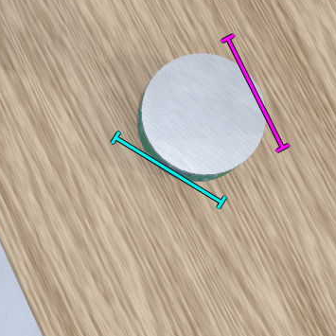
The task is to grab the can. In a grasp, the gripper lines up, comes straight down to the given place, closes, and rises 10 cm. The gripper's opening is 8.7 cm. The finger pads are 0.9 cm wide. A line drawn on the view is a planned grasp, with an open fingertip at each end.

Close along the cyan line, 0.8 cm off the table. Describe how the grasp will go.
It slips out as the fingers close.
